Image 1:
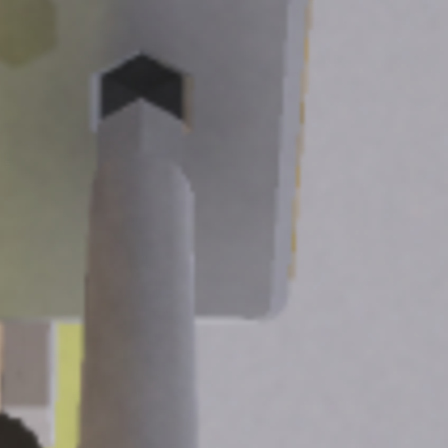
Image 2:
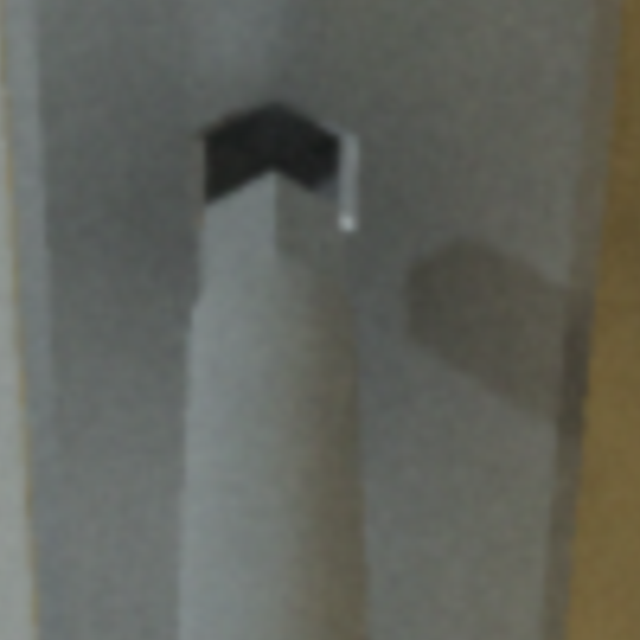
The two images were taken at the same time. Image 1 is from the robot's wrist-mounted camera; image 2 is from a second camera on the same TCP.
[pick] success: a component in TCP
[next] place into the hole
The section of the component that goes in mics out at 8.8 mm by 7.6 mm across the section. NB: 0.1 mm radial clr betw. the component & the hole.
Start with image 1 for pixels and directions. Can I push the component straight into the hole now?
Yes. It's lined up and straight, so guide it straight in.
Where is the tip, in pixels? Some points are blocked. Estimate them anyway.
(141, 140)
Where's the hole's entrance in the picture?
(141, 103)
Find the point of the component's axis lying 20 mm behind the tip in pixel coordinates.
(139, 261)
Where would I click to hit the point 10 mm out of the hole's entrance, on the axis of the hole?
(141, 157)
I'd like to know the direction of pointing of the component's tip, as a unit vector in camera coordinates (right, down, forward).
[-0.01, -0.67, 0.74]
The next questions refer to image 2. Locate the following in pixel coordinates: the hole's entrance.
(272, 181)
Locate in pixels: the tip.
(273, 240)
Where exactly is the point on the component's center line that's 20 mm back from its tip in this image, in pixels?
(273, 434)
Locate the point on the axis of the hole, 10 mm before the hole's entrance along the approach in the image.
(272, 268)
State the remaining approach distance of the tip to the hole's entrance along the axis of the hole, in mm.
7.0 mm
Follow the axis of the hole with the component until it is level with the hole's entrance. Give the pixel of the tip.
(273, 180)
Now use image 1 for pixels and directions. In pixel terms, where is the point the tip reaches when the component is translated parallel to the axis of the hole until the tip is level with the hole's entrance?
(141, 103)
